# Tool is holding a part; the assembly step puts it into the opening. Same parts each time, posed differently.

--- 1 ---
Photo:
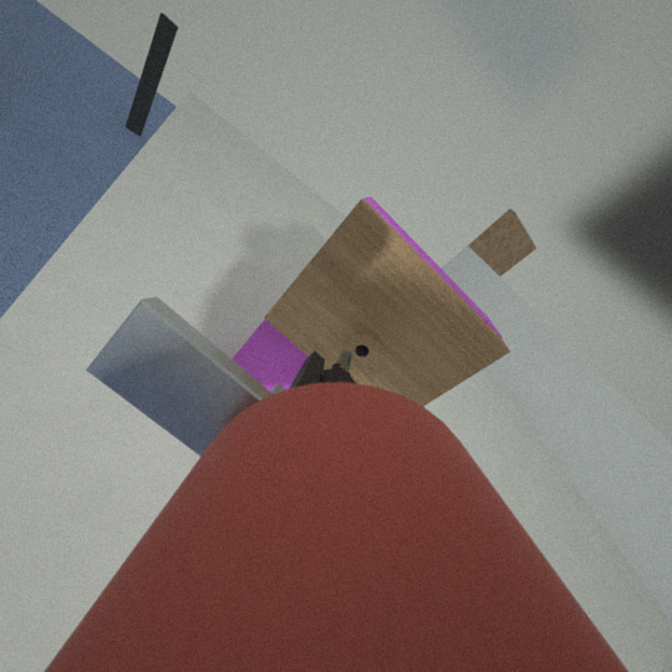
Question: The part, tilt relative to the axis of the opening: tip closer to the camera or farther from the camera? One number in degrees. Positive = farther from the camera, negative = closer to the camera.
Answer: 2
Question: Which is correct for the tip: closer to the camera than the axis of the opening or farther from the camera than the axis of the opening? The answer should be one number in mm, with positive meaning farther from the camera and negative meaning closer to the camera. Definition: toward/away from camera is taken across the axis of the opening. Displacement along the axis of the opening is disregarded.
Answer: 2.2
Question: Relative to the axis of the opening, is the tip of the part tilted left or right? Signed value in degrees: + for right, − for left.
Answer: 0
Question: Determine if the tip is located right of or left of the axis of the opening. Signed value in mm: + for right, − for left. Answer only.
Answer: -8.2
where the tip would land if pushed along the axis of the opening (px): [348, 349]

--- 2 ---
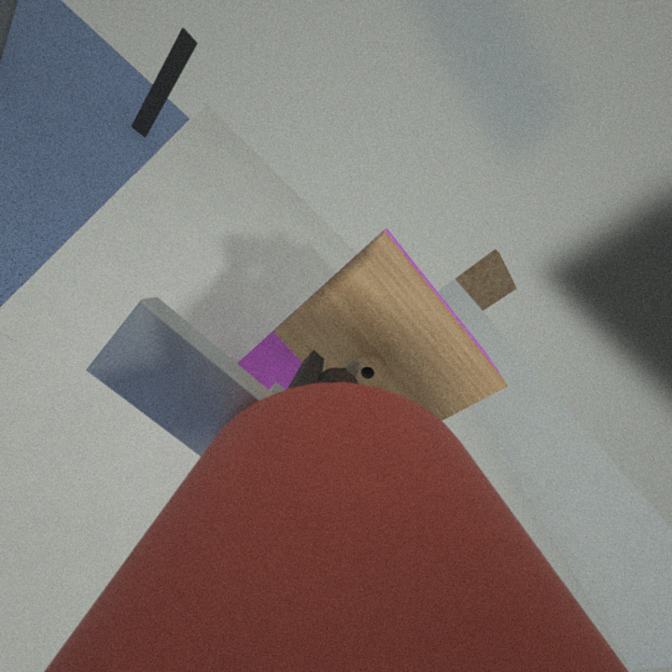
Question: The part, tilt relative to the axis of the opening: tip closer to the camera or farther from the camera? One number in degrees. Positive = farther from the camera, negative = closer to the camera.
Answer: 6
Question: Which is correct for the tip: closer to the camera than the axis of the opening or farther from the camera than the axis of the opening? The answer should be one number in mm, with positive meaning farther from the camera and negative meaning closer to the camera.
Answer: -6.2
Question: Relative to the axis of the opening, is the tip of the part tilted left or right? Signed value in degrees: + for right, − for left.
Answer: 8
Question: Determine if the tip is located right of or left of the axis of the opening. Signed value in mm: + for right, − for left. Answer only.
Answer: -8.9
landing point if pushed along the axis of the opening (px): [356, 361]

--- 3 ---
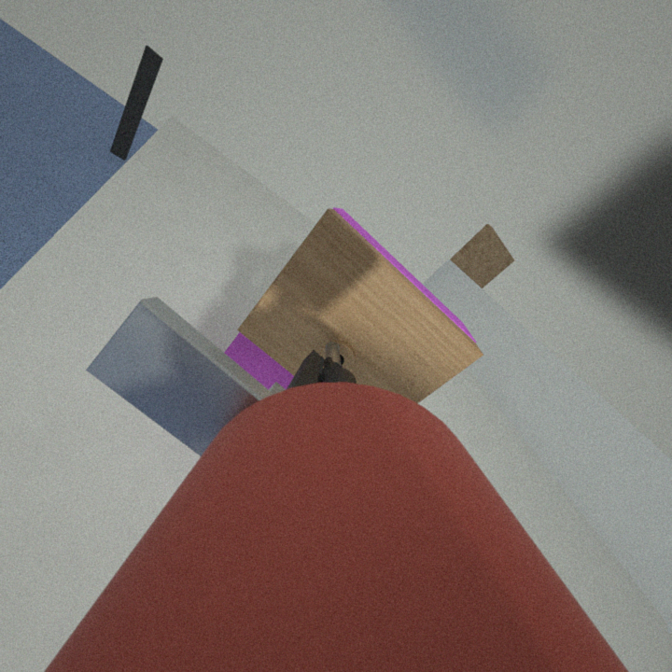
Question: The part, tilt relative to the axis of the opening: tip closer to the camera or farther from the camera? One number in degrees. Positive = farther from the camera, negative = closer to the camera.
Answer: -4
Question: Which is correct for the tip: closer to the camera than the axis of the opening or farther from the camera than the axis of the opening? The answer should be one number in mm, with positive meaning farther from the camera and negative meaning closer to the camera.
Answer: -7.7
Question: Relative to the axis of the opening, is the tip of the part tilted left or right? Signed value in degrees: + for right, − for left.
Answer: -13
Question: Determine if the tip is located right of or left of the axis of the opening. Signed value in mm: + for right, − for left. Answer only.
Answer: -5.7
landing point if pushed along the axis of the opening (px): [332, 346]

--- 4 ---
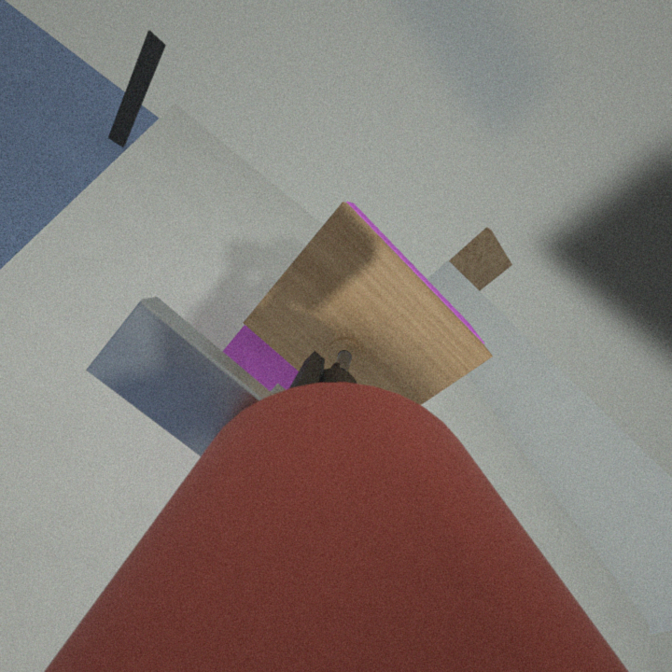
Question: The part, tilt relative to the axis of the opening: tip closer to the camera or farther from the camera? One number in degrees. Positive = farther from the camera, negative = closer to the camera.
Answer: 0
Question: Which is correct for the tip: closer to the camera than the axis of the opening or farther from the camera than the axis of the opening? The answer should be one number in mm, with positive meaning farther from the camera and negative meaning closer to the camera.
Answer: -0.1
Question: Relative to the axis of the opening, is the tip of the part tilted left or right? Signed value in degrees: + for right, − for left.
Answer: 0
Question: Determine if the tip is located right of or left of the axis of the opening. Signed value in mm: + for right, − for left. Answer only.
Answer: 0.2
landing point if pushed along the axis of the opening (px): [344, 356]

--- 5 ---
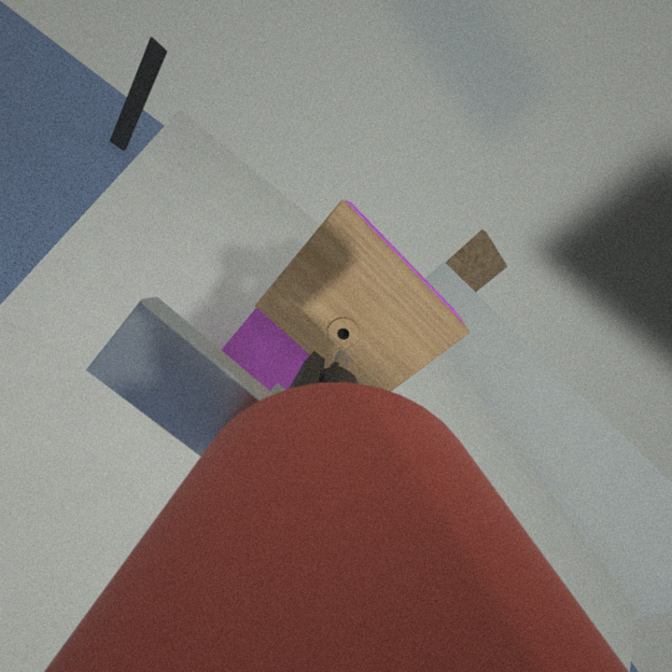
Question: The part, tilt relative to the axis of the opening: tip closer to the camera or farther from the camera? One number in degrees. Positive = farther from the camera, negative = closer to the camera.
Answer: 1
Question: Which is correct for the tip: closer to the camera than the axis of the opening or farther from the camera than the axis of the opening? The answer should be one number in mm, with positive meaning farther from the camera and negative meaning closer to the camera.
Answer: 1.4
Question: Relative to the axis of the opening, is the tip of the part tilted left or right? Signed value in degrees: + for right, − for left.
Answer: -2
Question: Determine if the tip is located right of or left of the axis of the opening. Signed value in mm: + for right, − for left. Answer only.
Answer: 4.0
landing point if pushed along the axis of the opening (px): [348, 337]

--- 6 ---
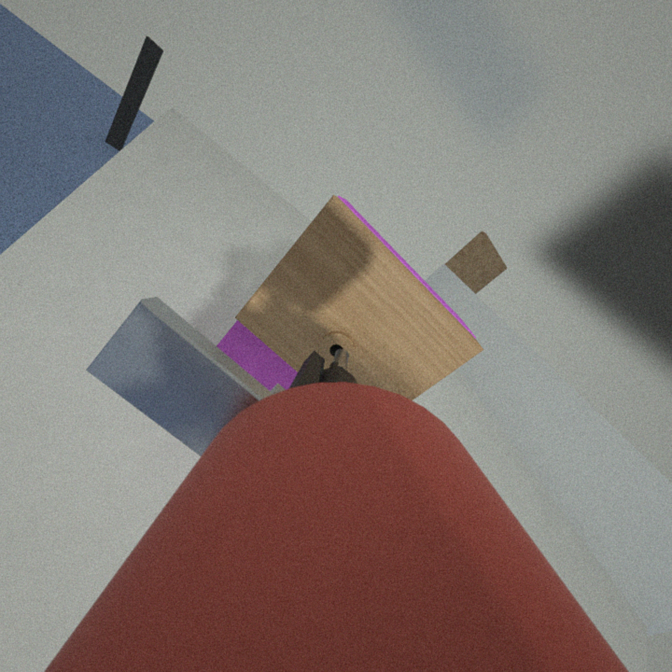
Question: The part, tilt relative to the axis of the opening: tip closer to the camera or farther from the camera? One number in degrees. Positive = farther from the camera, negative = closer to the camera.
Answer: -1
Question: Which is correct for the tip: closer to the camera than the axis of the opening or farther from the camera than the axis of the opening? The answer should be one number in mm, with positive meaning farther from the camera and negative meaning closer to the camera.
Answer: 1.0
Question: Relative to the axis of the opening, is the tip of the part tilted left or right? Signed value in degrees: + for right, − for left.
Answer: -3
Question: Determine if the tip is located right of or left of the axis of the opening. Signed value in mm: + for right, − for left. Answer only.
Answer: 3.9
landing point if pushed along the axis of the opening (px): [342, 354]

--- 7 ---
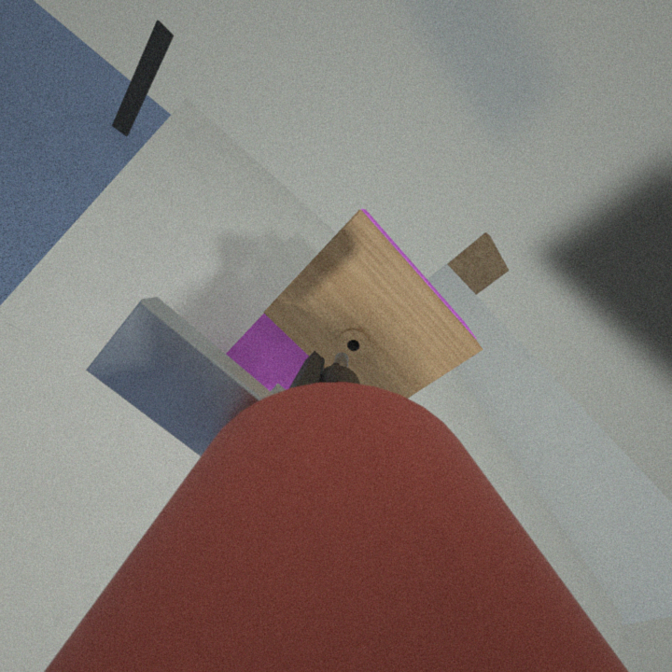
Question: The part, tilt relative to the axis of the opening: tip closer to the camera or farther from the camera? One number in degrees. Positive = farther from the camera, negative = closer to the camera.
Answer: 5
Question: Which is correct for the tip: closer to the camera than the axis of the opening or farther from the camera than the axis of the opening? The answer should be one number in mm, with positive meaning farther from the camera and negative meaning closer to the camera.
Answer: -0.9
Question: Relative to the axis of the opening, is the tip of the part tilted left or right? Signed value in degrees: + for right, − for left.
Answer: -4
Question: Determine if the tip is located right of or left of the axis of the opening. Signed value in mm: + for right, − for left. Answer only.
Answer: -4.9
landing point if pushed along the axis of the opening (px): [346, 342]

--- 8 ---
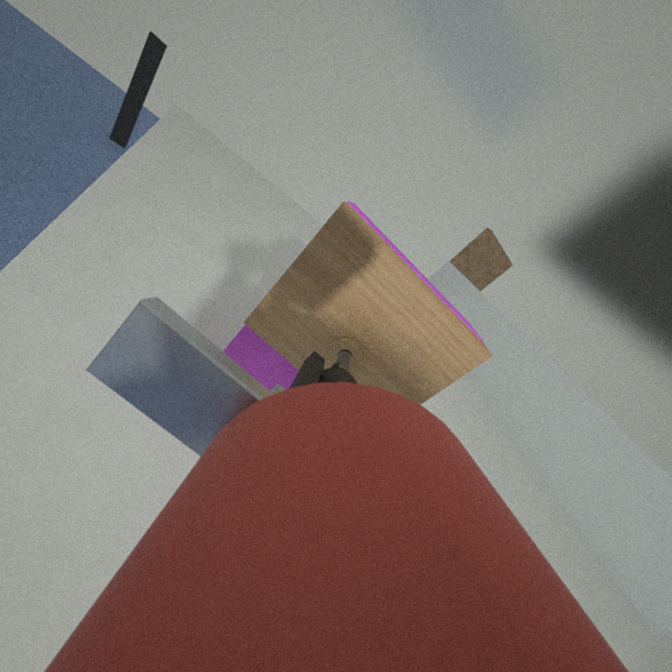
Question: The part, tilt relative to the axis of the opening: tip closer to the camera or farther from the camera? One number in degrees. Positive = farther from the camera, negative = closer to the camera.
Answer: 0
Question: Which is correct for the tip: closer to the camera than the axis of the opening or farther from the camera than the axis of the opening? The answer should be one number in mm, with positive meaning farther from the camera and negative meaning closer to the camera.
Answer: 0.0
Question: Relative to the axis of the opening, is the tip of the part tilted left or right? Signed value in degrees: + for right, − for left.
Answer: 0
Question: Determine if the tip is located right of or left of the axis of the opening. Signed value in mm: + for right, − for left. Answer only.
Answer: 0.0
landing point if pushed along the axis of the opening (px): [345, 355]
